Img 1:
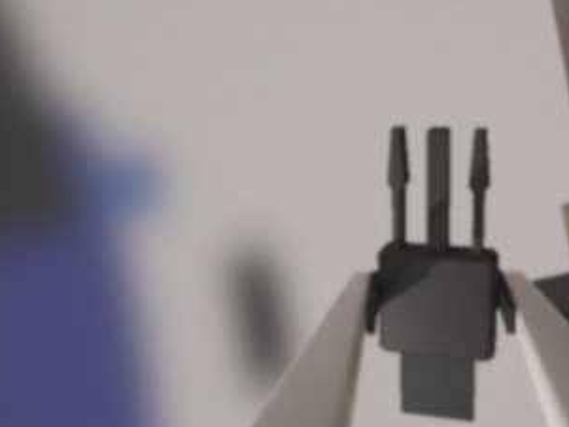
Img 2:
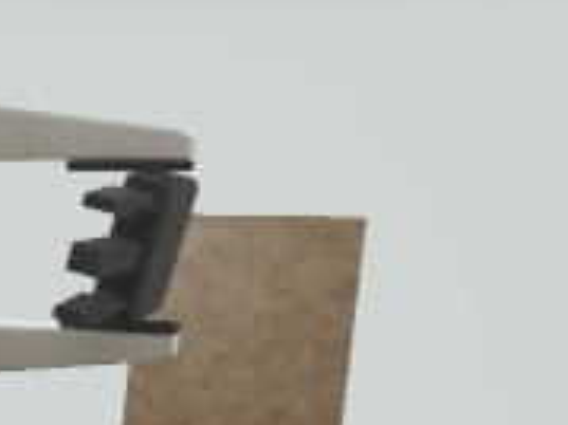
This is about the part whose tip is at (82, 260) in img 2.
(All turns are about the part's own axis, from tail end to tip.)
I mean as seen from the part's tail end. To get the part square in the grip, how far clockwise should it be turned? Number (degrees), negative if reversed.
13
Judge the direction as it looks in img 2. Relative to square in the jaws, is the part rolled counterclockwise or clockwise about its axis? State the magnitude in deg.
13° clockwise
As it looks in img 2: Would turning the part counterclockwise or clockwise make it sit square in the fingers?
Counterclockwise
